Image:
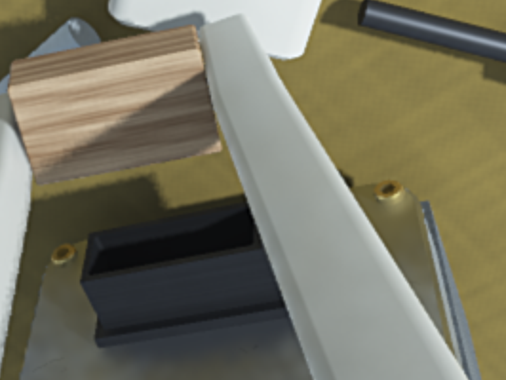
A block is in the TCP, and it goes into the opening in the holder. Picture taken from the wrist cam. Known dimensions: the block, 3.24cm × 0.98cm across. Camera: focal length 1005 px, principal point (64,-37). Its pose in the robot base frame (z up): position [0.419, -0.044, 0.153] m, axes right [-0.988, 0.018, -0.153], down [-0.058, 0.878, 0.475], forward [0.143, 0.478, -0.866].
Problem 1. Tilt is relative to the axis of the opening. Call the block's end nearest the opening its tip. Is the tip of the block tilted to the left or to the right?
The tip is tilted to the left.
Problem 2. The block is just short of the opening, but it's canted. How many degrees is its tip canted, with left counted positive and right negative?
+9°
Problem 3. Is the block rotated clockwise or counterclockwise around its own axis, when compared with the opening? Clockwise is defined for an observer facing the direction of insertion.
counterclockwise
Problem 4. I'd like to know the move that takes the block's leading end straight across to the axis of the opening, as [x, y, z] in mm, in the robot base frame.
[2.5, 1.0, -8.1]
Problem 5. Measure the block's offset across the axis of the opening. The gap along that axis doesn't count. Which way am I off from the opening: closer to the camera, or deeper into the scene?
Closer to the camera.
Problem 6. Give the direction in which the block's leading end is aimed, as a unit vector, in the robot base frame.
[-0.24, 0.97, 0.05]
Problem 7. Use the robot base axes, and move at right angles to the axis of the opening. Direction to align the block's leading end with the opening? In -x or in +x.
+x
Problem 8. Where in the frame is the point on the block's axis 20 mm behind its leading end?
(101,56)
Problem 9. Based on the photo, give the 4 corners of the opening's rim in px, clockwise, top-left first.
(94,236), (253,204), (254,244), (87,276)
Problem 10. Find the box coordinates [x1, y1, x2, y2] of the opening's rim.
[87, 204, 254, 276]
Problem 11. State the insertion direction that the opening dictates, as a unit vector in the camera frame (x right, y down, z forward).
[0.38, 0.84, 0.39]
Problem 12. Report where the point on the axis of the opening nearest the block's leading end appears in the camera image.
(118,129)
